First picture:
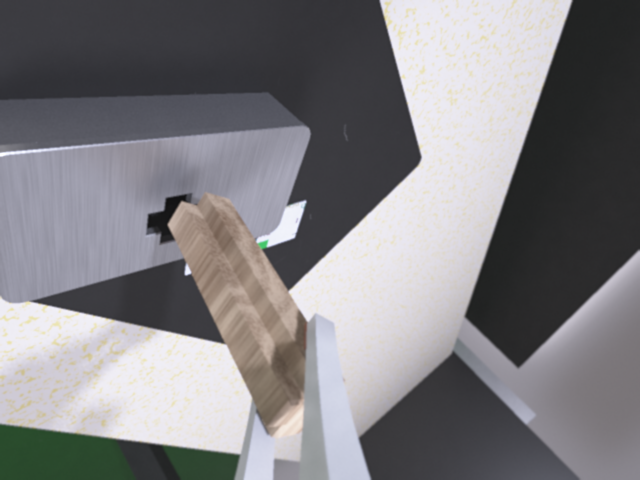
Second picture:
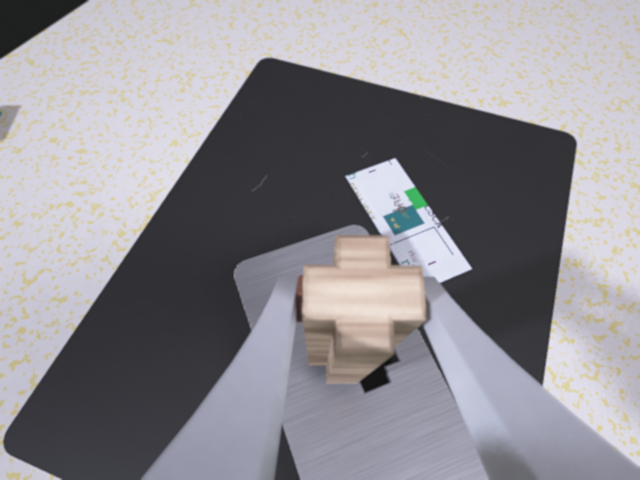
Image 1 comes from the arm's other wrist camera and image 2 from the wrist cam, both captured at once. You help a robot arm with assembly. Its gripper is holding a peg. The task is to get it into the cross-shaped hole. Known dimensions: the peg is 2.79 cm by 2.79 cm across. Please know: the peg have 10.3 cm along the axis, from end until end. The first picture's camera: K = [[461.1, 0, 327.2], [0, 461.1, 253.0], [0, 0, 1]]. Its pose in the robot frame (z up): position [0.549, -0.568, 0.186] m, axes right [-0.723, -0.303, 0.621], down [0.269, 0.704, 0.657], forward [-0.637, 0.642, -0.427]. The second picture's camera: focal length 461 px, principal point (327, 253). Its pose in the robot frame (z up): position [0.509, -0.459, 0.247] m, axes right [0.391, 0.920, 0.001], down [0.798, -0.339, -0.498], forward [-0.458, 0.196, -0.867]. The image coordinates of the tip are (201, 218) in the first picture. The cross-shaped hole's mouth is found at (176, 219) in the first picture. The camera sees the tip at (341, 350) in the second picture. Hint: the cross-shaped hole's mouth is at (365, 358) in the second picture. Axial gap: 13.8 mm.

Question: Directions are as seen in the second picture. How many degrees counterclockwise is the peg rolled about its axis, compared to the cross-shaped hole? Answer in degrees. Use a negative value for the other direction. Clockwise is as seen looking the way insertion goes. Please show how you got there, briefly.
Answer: Across its tip, its midline runs from (311, 350) to (370, 350)
Matched to the cross-shaped hole, that would run from (313, 361) to (367, 340)
So it's rolled about 21° clockwise
So: -21

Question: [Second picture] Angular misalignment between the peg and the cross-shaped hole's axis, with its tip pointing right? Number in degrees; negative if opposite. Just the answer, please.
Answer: -3

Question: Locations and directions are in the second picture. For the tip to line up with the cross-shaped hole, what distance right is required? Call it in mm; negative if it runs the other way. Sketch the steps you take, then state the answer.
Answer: Tip at (341, 350), cross-shaped hole at (365, 358)
Gap along the axis ≈ 13.8 mm
Pushed straight in, it lands at (340, 360)
Its miss has a component of 24.8 px left
Scale that way ≈ 2.16 px/mm
Offset = 24.8 / 2.16 = 11.5 mm
So: 11.5

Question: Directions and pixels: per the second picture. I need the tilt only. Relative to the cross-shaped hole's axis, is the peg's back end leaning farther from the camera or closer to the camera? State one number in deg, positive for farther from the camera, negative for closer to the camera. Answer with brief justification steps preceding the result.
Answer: If it were straight, the peg would be seen about 18° from end-on
It's seen about 8° from end-on
Its back end leans 18 - 8 = 10° closer to the camera, so its tip points farther from the camera
So: -10

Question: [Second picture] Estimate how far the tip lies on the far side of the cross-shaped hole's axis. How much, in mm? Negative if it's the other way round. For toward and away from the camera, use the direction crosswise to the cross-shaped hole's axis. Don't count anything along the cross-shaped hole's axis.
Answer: -3.0

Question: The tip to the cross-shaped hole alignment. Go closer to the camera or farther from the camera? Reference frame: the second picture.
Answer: farther
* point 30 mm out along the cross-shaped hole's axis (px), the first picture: (208, 261)
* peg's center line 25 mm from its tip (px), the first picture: (221, 254)
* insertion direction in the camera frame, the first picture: [-0.62, -0.66, 0.43]
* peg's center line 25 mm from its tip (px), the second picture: (344, 342)
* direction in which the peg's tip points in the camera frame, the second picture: [-0.02, 0.33, 0.94]
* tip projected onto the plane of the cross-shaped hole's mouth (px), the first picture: (186, 199)
